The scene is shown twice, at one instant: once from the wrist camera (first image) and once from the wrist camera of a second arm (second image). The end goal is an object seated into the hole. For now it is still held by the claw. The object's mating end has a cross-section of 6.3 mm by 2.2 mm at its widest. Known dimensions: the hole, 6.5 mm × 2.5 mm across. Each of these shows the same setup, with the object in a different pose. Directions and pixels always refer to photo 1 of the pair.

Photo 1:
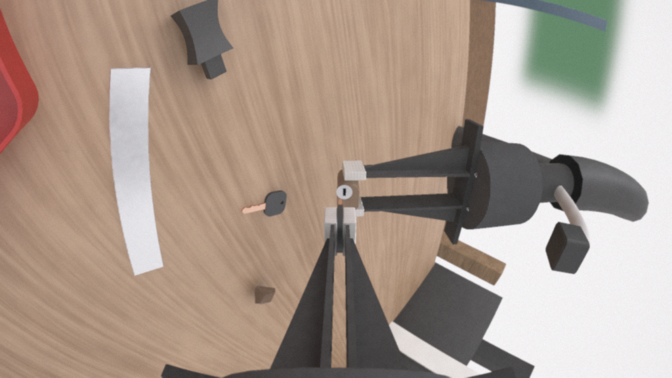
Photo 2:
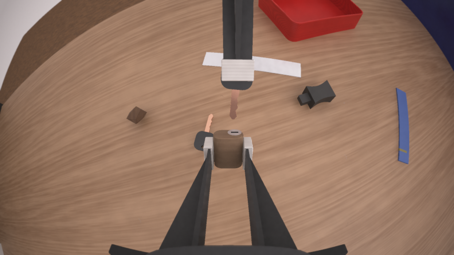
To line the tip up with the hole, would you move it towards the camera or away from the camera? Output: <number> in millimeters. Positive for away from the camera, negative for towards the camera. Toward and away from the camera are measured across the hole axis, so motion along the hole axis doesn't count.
-1.5

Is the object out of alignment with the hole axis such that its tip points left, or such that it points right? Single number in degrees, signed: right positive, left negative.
0

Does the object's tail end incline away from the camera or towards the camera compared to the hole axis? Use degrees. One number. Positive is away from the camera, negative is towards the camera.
-5

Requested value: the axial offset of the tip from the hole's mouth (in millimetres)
11.4 mm

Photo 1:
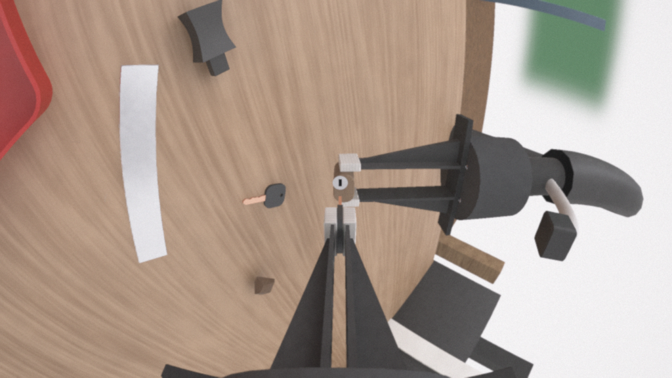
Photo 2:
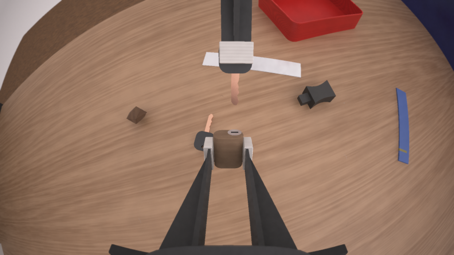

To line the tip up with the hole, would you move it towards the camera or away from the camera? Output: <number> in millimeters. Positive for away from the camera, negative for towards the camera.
0.0

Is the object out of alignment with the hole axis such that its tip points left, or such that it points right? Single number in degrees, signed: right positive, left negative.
0

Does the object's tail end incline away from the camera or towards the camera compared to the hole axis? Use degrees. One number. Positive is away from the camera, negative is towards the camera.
0

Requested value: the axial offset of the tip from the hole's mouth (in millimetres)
25.0 mm

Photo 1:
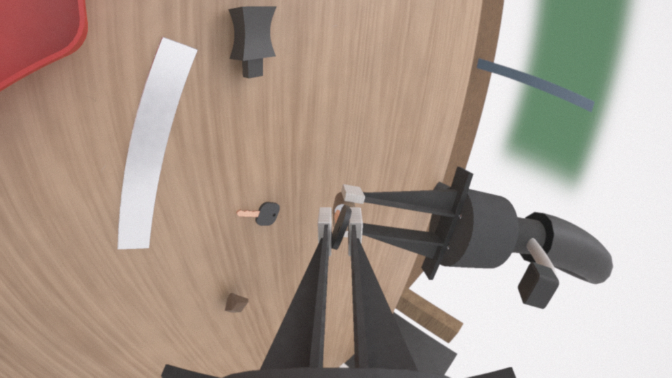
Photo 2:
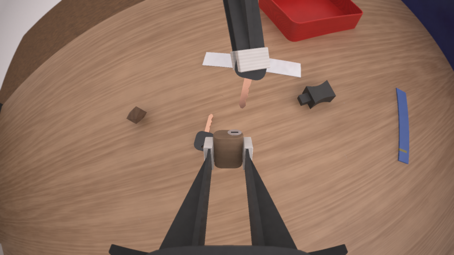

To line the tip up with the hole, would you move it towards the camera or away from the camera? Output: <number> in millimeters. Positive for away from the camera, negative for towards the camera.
7.7

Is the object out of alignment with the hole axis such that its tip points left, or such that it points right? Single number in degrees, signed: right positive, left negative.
-3

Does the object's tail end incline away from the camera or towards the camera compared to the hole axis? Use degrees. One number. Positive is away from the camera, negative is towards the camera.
-10

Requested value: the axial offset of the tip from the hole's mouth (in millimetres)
20.4 mm

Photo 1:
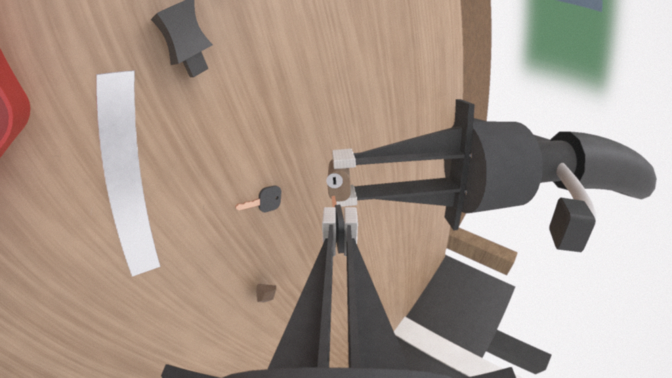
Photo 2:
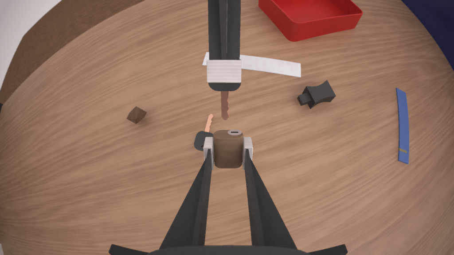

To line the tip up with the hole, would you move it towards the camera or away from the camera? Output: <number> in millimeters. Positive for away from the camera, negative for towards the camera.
-8.1

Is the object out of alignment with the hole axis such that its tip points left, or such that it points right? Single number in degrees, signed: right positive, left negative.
-7

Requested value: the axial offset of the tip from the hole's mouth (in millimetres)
11.5 mm
